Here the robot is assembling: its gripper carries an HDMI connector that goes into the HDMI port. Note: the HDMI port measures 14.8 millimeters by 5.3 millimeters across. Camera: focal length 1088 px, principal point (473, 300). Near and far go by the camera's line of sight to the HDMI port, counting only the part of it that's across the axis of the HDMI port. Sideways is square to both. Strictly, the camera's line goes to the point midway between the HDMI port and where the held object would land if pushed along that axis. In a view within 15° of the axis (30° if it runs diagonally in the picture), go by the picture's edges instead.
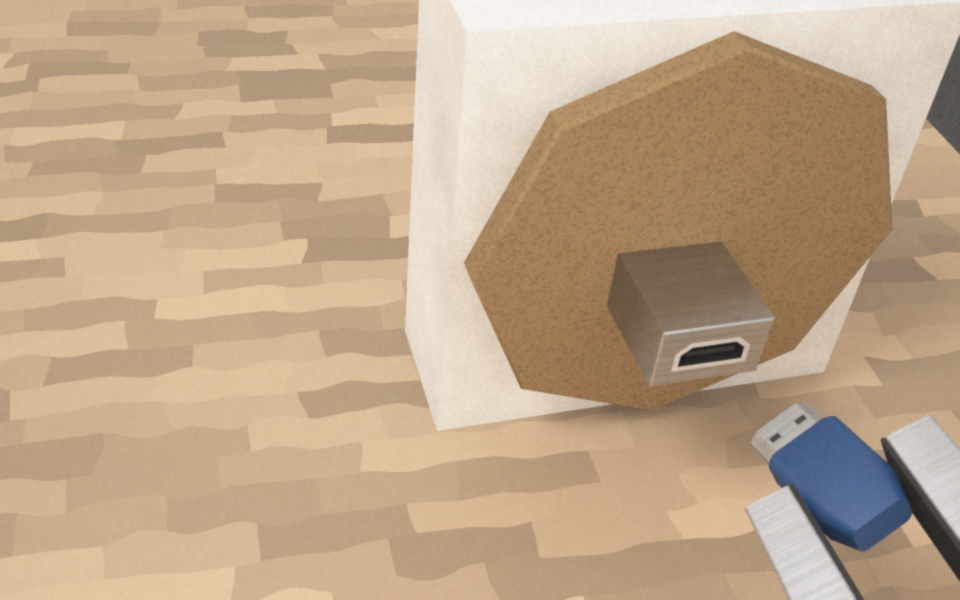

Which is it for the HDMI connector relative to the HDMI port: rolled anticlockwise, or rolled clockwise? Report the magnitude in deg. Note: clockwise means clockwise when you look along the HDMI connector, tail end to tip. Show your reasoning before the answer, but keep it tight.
Across its tip, its midline runs from (750, 443) to (806, 403)
Matched to the HDMI port, that would run from (749, 430) to (807, 416)
So it's rolled about 30° anticlockwise
=> anticlockwise, 30°
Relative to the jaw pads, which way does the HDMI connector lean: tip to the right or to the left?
left
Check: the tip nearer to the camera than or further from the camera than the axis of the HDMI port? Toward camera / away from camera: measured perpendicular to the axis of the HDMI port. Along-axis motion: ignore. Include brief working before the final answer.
Tip at (778, 423), HDMI port at (712, 353)
Gap along the axis ≈ 17.5 mm
Pushed straight in, it lands at (741, 363)
Its miss has a component of 23.3 px further from the camera
Scale that way ≈ 2.88 px/mm
Offset = 23.3 / 2.88 = 8.1 mm
=> further
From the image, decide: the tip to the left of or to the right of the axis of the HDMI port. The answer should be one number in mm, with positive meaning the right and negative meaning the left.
4.0
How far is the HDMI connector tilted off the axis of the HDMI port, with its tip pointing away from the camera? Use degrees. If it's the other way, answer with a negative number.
6
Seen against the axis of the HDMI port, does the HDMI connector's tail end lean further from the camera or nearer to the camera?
nearer
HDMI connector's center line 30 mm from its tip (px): (875, 517)
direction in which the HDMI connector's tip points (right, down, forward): [-0.36, -0.48, 0.80]
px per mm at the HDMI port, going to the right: 4.8
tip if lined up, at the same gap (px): (748, 413)
